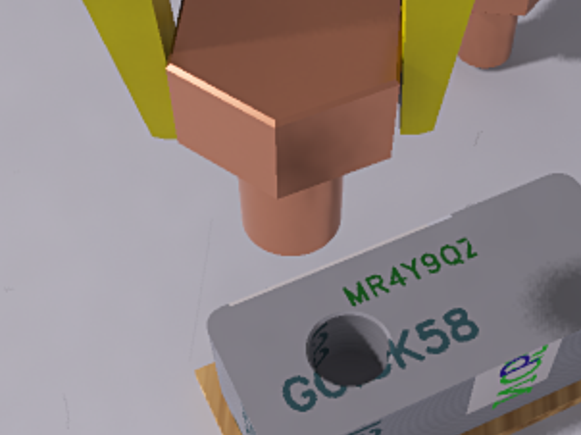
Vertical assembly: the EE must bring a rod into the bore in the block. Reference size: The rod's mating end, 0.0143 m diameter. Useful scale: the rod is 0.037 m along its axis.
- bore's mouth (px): [349, 348]
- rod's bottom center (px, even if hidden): [291, 223]
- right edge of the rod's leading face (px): [326, 223]
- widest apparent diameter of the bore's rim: 82 px
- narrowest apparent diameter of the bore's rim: 71 px
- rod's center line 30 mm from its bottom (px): [289, 73]
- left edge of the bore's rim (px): [308, 349]
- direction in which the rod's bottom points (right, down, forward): [0.00, 0.52, 0.86]
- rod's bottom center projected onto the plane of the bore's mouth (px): [301, 358]
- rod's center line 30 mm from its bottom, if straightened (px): [280, 73]
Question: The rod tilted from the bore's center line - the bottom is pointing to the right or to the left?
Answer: left
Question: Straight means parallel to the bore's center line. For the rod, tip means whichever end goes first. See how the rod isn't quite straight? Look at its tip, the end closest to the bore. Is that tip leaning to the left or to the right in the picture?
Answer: Left
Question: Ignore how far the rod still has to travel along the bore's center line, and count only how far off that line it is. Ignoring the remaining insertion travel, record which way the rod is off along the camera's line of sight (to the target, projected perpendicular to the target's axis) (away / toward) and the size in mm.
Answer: Toward, 1.7 mm
